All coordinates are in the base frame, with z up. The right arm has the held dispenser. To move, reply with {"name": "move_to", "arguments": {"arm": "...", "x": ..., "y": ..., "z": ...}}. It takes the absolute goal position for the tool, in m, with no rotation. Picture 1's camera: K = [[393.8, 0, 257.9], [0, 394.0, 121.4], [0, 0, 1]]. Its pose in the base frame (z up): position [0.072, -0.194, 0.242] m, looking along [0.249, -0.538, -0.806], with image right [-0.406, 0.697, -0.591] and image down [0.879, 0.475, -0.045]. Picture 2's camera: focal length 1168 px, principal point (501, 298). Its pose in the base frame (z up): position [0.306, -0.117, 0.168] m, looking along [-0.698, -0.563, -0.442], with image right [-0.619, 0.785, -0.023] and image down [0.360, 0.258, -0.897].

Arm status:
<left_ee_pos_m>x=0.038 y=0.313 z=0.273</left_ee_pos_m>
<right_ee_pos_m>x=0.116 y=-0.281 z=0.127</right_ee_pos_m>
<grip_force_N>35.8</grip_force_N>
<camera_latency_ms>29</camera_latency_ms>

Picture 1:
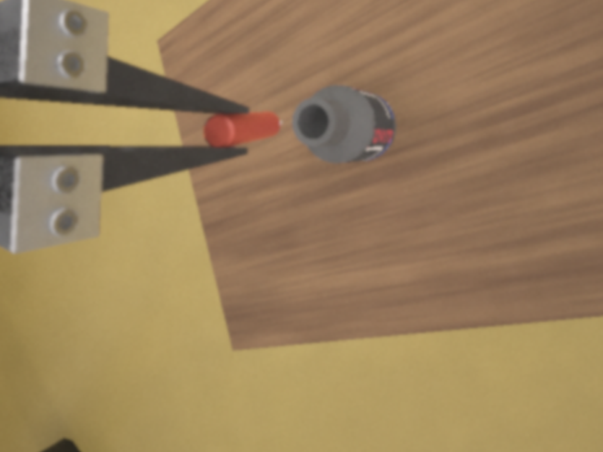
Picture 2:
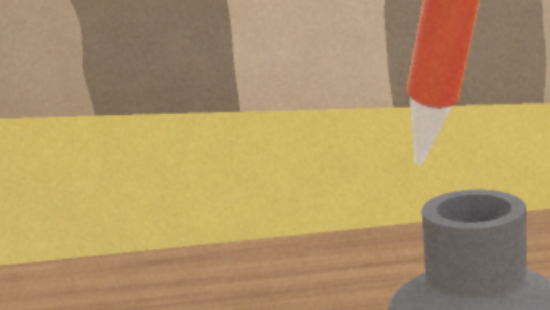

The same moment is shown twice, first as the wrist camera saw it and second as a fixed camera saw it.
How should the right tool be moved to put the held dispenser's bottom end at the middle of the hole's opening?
{"name": "move_to", "arguments": {"arm": "right", "x": 0.109, "y": -0.270, "z": 0.116}}
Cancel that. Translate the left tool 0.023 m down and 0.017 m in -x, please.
{"name": "move_to", "arguments": {"arm": "left", "x": 0.021, "y": 0.313, "z": 0.250}}
